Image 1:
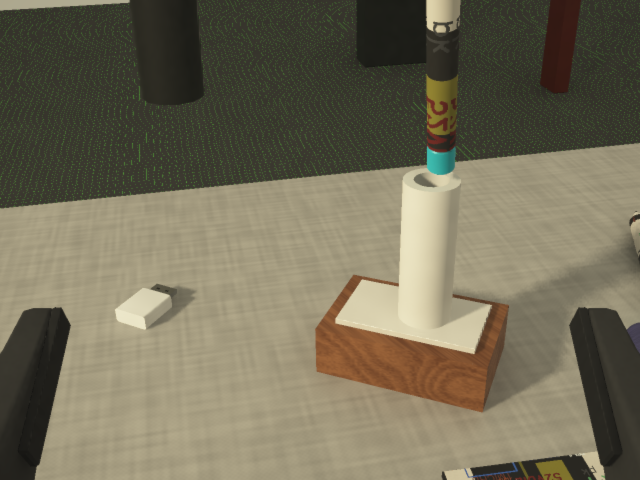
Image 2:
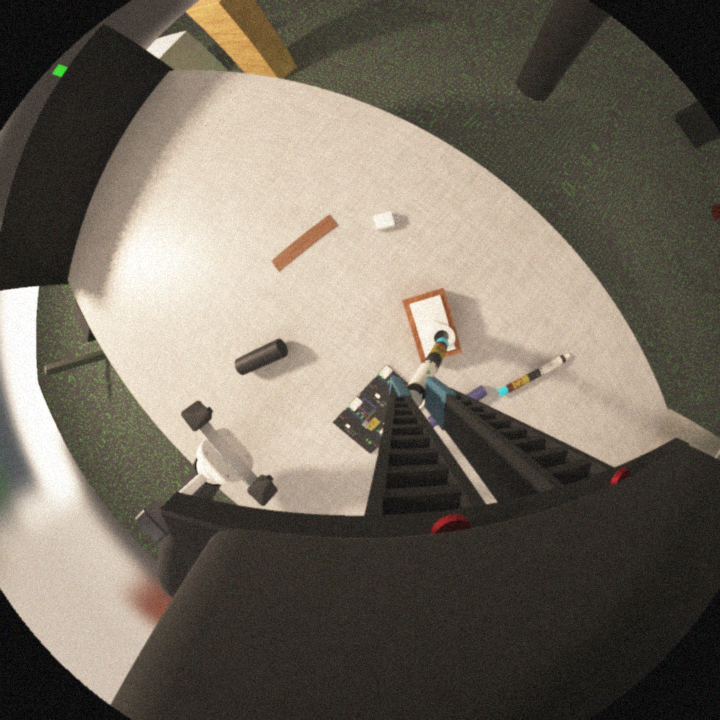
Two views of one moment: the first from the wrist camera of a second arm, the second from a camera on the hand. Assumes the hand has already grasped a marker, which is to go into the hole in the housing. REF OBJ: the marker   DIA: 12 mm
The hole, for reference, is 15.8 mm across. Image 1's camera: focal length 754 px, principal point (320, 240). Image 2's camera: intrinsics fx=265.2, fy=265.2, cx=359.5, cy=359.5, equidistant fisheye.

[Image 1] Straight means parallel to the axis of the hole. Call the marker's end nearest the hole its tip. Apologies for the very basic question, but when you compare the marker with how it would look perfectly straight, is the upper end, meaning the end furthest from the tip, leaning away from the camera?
No
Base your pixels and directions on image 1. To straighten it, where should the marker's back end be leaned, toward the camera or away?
It should be leaned away from the camera.
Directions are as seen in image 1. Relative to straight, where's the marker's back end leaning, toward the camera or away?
It's leaning toward the camera.
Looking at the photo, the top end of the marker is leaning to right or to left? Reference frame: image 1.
left
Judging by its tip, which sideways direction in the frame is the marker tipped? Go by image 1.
Right
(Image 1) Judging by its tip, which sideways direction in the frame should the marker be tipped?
Left
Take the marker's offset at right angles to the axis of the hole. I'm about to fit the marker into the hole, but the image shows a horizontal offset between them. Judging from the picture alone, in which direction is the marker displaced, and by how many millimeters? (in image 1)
Right, 3.5 mm.
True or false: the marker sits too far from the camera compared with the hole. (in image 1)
False
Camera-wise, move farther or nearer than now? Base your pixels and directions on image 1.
Farther
